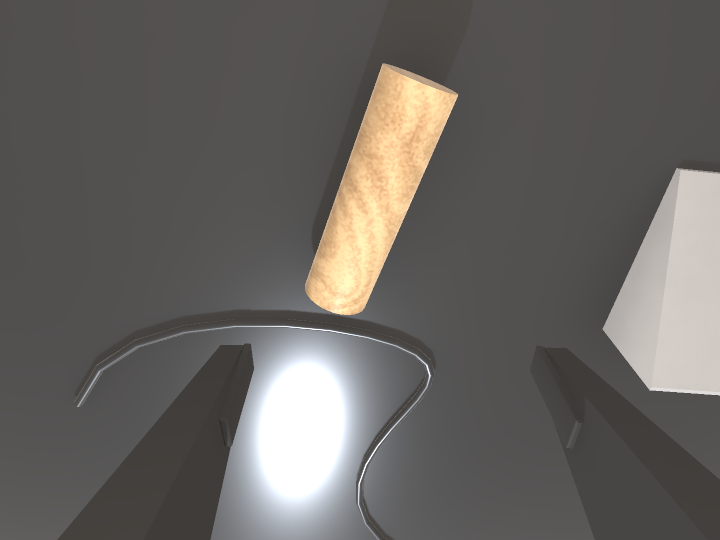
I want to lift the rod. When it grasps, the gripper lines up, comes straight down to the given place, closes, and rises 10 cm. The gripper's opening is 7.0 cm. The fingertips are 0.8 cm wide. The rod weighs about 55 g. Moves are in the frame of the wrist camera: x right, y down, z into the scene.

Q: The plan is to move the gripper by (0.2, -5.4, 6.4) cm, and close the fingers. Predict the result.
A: The fingers miss it, and close on air.

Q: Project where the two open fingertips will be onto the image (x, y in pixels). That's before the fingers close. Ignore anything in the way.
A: (296, 187) and (474, 190)
